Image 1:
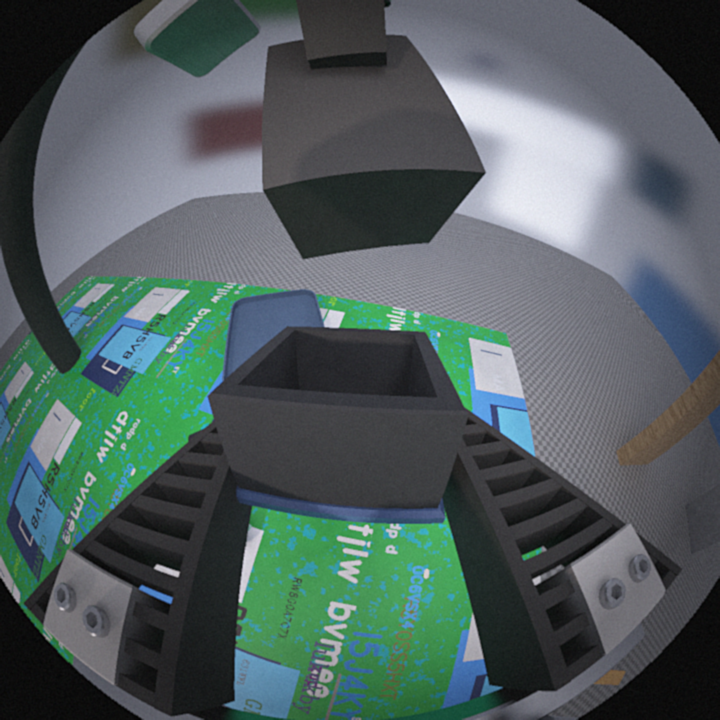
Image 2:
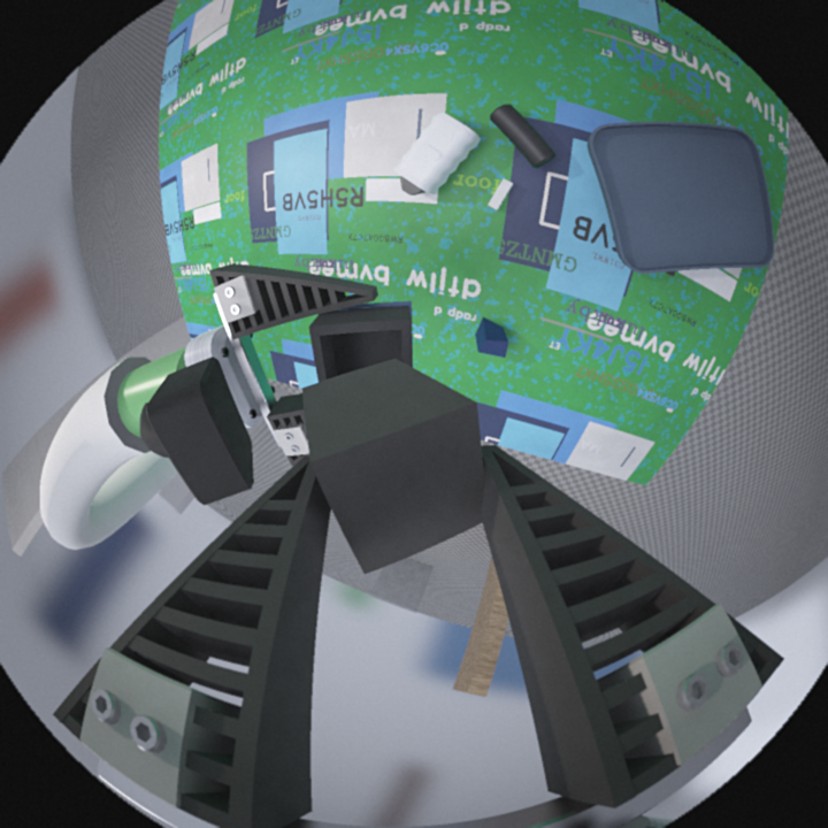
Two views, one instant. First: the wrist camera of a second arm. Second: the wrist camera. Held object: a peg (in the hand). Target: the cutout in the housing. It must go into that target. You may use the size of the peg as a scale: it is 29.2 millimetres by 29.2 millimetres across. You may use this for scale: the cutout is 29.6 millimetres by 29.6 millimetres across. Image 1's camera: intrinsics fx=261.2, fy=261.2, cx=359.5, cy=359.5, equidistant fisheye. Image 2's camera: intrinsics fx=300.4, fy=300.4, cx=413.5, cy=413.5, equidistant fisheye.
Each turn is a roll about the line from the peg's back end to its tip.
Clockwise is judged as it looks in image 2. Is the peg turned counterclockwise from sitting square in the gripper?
Yes
